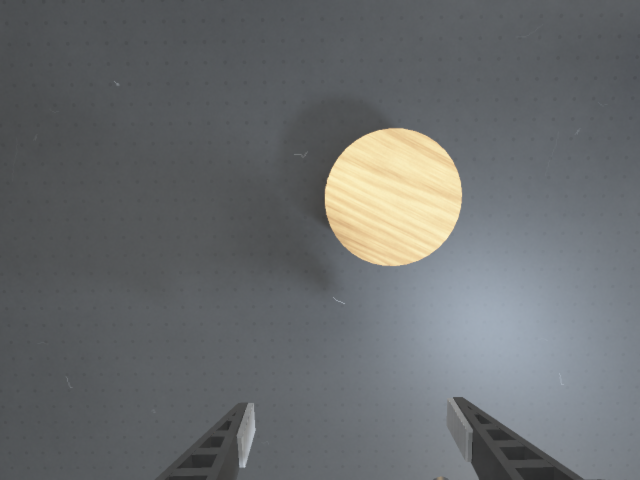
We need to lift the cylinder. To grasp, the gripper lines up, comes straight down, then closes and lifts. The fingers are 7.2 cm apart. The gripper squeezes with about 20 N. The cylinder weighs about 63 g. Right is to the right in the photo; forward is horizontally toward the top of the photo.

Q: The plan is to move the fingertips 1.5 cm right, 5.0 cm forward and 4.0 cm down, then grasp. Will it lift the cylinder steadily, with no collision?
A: No.

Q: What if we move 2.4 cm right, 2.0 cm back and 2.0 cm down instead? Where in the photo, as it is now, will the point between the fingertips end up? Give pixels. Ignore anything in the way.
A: (401, 427)
